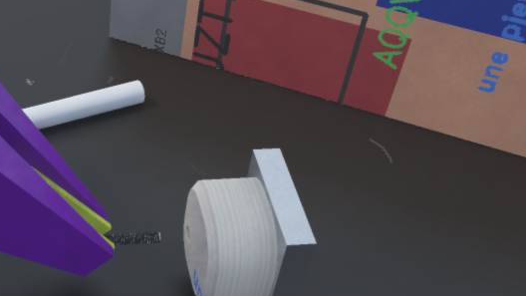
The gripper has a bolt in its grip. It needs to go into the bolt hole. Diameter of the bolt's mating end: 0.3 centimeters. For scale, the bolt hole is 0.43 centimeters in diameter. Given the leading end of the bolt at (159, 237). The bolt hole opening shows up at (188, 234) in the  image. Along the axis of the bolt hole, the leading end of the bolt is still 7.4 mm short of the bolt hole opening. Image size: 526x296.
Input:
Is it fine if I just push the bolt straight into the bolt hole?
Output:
Yes. It's lined up and straight, so push it straight in.
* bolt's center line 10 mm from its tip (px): (120, 239)
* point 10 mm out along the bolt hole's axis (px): (149, 236)
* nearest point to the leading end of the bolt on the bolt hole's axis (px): (159, 236)
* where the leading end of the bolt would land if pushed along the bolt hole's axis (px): (188, 235)
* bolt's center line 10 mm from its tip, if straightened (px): (120, 239)
